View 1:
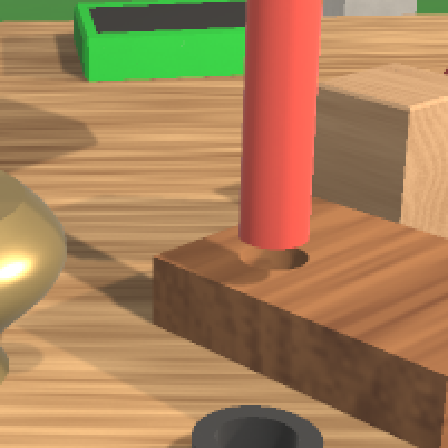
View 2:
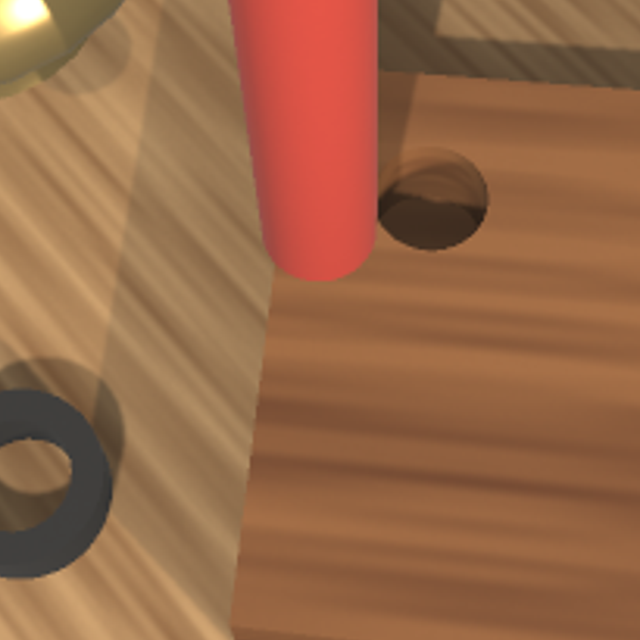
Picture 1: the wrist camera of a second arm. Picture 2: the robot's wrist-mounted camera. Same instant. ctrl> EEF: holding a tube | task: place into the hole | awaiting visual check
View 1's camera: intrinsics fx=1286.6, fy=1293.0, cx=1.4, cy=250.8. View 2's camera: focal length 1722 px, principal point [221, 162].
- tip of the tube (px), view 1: [273, 236]
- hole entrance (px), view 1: [273, 256]
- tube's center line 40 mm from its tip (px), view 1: [283, 18]
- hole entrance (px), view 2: [430, 197]
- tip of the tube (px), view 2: [319, 228]
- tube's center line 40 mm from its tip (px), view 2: [306, 44]
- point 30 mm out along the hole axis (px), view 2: [439, 71]
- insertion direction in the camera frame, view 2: [0.08, 0.44, 0.89]
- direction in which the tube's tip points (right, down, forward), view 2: [0.08, 0.44, 0.89]
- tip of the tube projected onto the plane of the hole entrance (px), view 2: [321, 264]
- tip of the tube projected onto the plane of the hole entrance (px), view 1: [271, 288]

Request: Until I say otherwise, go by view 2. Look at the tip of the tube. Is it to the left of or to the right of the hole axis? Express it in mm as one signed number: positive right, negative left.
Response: -12

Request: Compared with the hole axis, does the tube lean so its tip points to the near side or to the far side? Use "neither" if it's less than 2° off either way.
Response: neither

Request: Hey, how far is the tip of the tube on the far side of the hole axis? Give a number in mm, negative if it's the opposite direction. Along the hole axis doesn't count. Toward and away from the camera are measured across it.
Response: -9

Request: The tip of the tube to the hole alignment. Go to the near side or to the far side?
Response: far side

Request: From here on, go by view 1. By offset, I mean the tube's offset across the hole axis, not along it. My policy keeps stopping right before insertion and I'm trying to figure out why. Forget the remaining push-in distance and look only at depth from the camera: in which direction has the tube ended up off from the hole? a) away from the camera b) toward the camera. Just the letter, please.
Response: b

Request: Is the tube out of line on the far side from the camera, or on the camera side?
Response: On the camera side, 15 mm.
